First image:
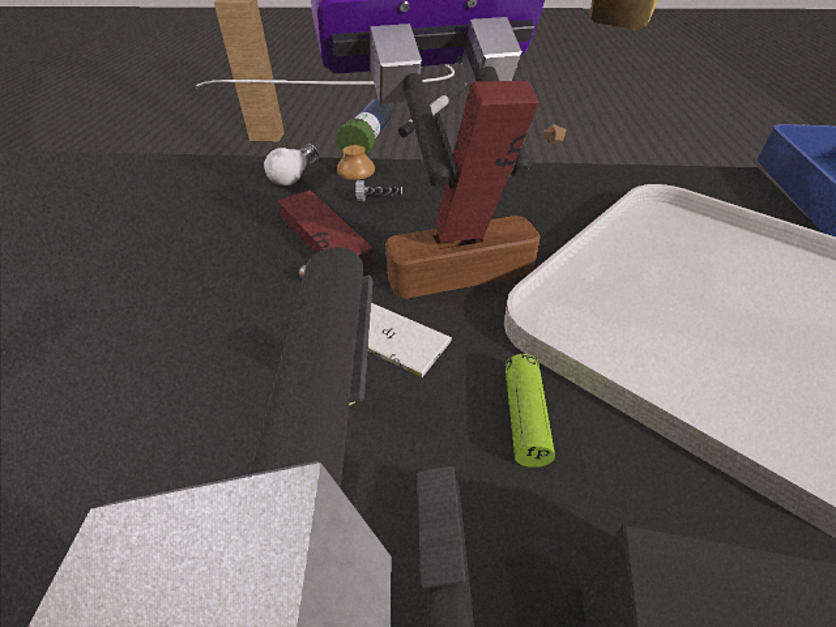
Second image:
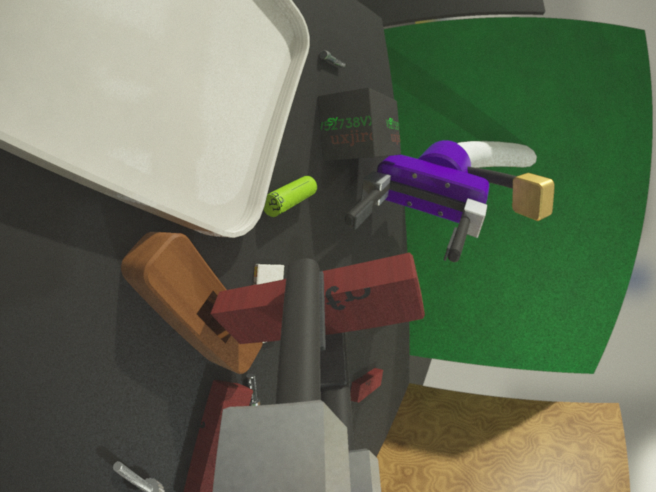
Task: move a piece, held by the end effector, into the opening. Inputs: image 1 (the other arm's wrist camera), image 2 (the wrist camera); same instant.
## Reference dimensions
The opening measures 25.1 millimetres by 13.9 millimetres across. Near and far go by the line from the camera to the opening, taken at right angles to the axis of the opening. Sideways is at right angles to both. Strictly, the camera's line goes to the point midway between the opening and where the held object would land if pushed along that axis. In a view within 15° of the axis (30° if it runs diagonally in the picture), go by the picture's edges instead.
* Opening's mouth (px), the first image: (458, 238)
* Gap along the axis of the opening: 5.0 mm
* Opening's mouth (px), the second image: (219, 318)
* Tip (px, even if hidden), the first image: (458, 231)
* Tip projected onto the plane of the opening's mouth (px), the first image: (458, 239)
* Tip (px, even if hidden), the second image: (228, 318)

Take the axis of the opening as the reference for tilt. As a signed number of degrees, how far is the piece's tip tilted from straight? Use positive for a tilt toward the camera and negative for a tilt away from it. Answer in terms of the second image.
+5°
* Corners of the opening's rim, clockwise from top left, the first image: (432, 235), (475, 228), (484, 241), (440, 249)
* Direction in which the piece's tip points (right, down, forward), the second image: [-0.94, 0.22, 0.27]

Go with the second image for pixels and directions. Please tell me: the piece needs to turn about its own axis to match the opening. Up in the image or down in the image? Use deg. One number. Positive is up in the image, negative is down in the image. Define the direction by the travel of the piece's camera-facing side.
-1
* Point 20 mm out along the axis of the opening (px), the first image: (459, 206)
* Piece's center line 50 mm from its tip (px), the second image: (330, 303)
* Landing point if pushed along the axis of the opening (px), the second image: (220, 316)

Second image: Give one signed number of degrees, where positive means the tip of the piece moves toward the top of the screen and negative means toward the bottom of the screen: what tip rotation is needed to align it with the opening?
19

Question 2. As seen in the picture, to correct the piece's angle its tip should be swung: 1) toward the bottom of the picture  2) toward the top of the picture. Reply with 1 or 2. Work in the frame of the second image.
2
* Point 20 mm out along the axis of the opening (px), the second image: (250, 327)

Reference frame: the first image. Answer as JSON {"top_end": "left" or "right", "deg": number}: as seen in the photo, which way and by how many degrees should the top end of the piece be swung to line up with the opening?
{"top_end": "left", "deg": 10}

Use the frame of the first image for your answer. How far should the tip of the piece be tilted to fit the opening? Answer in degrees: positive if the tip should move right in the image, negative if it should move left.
+10°
